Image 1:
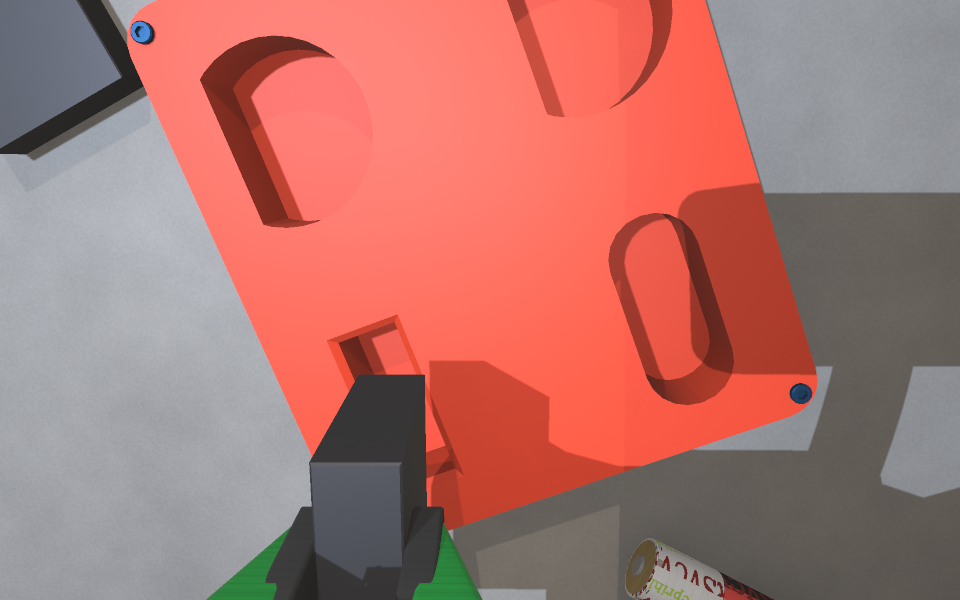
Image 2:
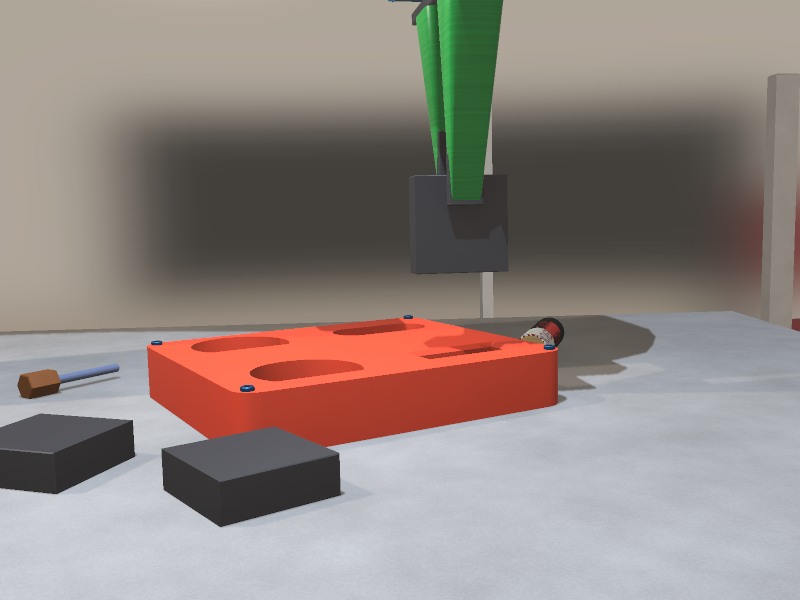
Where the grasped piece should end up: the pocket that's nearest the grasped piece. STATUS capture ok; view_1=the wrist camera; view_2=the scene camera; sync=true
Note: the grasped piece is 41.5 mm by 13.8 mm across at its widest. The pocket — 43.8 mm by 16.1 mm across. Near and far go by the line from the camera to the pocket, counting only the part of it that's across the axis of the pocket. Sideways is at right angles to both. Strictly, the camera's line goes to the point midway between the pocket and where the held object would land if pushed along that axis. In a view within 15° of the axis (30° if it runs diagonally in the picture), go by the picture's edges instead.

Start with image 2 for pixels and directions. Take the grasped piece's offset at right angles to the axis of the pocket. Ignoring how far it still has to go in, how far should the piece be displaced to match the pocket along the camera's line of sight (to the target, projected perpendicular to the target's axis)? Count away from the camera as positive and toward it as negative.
-4.6 mm
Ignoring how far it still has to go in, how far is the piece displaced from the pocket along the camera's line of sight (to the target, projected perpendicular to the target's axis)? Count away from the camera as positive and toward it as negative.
+4.6 mm
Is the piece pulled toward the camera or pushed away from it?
pushed
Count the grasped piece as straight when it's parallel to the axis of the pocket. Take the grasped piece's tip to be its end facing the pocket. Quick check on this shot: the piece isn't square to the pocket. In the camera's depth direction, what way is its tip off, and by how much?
Toward the camera, 2°
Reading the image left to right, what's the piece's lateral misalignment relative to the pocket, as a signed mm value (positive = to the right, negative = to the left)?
-1.2 mm
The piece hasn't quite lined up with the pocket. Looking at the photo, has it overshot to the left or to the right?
It has overshot to the left.
